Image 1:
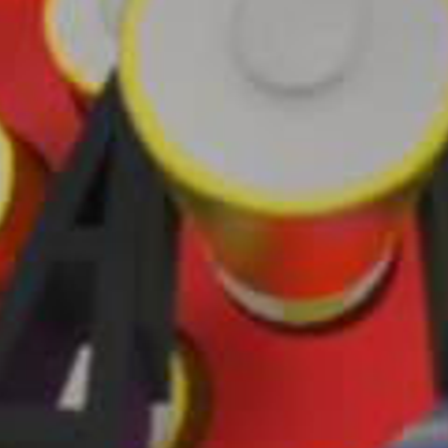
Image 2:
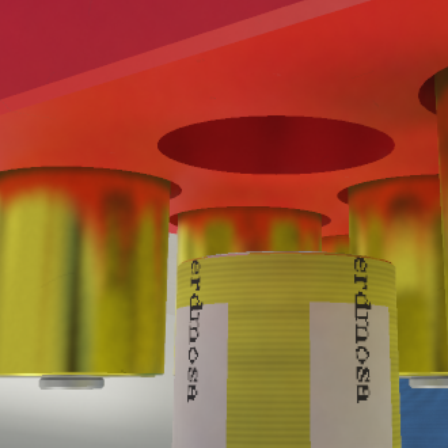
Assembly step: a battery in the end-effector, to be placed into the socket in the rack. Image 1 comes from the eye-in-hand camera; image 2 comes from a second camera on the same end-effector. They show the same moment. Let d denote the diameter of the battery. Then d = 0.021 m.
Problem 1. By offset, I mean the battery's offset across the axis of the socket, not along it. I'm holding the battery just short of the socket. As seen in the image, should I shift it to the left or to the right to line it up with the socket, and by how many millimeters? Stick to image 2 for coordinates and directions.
To the left, 1.0 mm
